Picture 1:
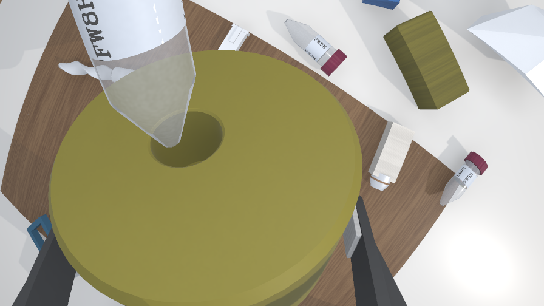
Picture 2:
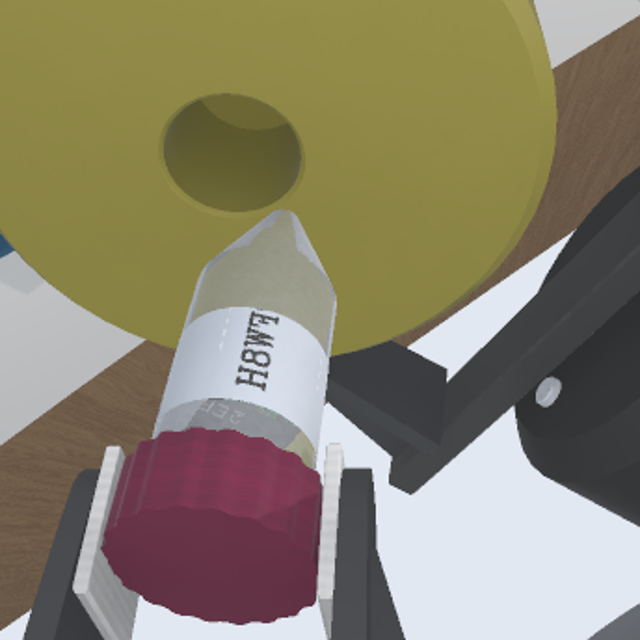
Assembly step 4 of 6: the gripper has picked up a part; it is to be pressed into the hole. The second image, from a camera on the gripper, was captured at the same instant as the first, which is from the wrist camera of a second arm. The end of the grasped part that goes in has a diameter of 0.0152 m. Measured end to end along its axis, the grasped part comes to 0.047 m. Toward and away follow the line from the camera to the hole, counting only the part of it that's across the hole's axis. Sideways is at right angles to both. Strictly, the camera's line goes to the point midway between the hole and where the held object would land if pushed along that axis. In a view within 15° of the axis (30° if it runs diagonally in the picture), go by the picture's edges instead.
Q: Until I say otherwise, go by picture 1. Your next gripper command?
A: Swing the part's rear end 2 degrees nearer to the camera, pivoting on its tip. Shift the part 3.1 mm to the right and 7.5 mm further from the camera. Then guide it straight in.
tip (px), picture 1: (171, 140)
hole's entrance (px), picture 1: (185, 135)
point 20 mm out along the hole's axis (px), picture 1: (164, 62)
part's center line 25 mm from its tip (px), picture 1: (132, 20)
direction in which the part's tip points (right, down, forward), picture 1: [0.02, 0.65, 0.76]
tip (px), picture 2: (283, 222)
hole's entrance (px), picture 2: (230, 158)
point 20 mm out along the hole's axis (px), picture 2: (203, 263)
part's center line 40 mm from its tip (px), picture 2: (224, 502)
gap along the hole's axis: 7.6 mm
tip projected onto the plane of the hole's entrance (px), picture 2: (289, 185)
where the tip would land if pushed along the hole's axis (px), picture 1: (180, 163)

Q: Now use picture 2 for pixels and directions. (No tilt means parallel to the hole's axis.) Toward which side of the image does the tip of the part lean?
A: Right

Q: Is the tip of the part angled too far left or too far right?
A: Too far right
